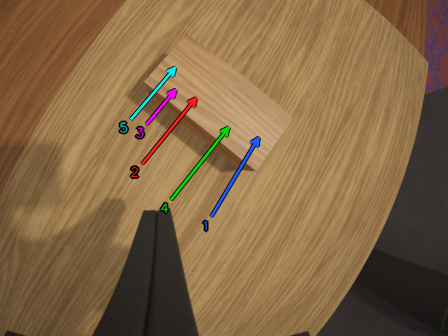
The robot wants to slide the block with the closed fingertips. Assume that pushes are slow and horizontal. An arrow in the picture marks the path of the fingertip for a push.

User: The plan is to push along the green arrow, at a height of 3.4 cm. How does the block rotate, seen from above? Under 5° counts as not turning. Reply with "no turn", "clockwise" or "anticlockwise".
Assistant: anticlockwise

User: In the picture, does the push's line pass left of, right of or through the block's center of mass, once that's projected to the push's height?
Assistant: Right of it

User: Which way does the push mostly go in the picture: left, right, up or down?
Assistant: up

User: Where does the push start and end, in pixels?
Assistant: From (171, 198) to (228, 128)
